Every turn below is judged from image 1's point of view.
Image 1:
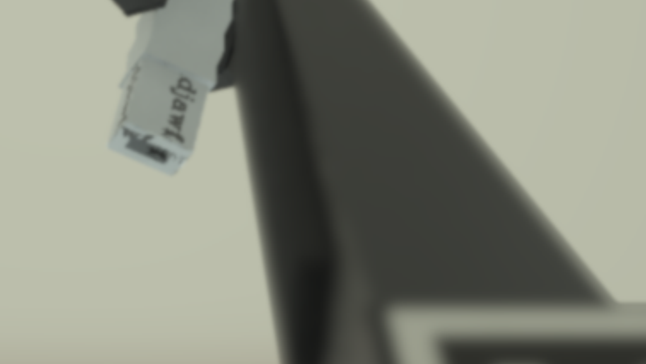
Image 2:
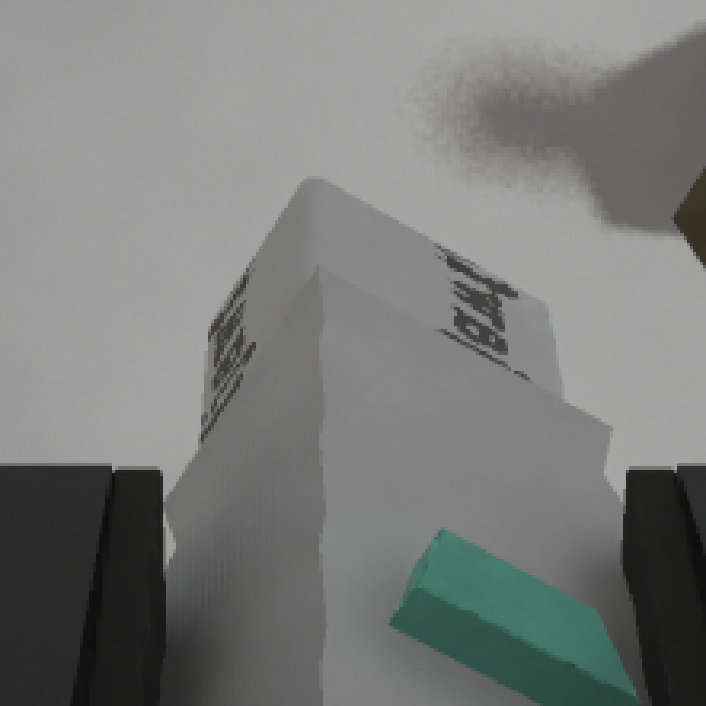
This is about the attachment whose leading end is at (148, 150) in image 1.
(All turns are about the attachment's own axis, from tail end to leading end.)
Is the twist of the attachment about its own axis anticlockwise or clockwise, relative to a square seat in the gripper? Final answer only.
Anticlockwise
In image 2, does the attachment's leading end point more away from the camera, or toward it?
Away
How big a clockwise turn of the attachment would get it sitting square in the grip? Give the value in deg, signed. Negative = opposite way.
31
